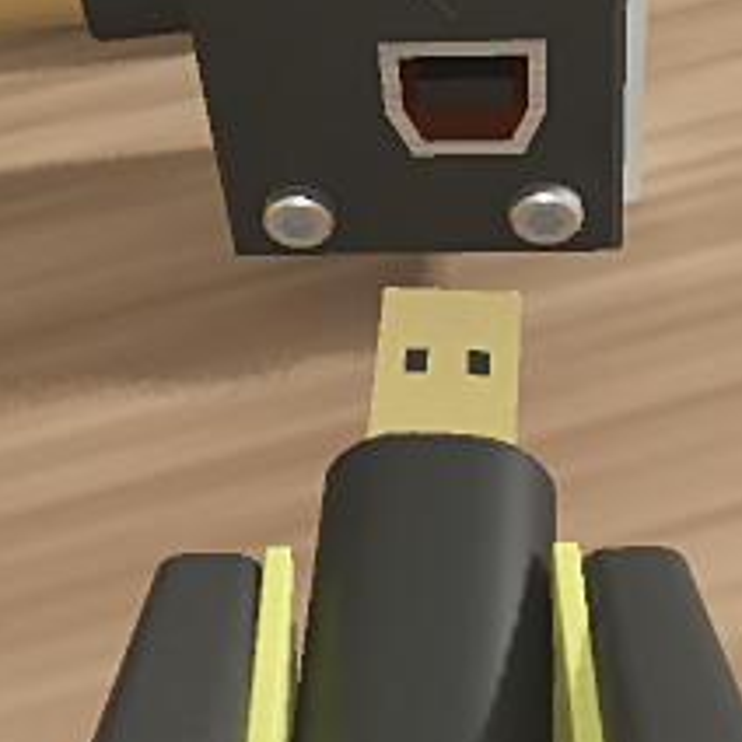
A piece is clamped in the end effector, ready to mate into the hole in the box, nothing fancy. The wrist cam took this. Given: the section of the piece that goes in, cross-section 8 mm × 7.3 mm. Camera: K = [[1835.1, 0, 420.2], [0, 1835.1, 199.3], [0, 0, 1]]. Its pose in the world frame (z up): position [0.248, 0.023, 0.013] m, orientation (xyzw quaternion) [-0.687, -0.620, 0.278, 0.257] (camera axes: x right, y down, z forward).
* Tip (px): (452, 328)
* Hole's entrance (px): (465, 99)
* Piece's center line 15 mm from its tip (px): (437, 537)
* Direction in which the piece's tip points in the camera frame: [0.07, -0.70, 0.71]
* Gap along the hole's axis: 19 mm
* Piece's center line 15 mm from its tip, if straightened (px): (444, 540)
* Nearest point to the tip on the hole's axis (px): (457, 321)
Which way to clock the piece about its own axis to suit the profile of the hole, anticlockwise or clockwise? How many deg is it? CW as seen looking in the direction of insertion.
Anticlockwise, 3°
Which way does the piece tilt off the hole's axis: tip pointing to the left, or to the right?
Right
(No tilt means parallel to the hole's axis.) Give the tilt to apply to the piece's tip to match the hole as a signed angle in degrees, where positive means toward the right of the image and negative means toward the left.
-2°
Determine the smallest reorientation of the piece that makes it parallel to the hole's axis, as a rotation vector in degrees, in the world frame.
[0, 1, 1]
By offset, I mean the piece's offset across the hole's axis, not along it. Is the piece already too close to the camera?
No
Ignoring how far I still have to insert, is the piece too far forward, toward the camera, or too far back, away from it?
It's too far back.
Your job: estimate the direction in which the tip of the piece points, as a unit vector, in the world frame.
[-0.99, 0.14, -0.02]
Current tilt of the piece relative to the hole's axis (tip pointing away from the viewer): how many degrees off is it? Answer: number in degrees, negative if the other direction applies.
+1
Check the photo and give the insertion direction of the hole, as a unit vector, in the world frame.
[-0.99, 0.12, 0.00]
